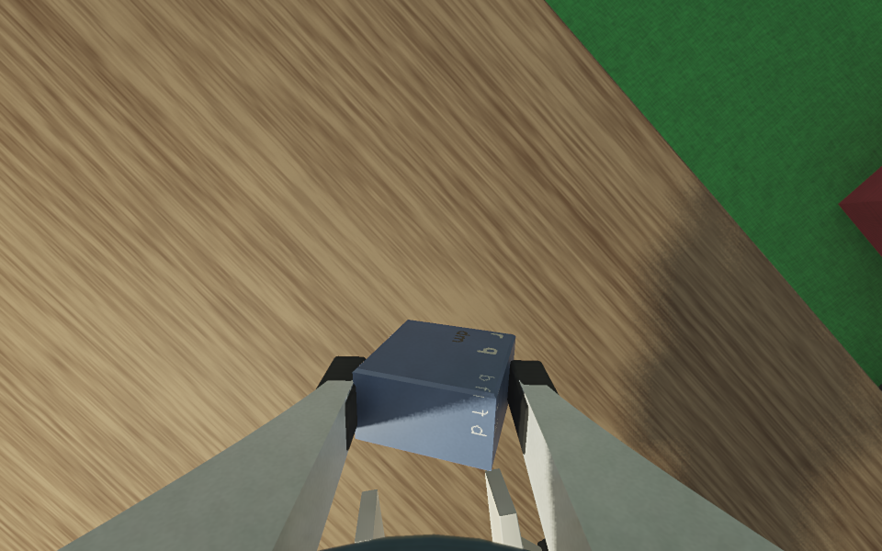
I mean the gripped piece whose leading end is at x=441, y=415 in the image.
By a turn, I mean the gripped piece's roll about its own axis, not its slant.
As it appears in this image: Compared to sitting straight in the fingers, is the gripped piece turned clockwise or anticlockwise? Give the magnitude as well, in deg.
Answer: 17° clockwise
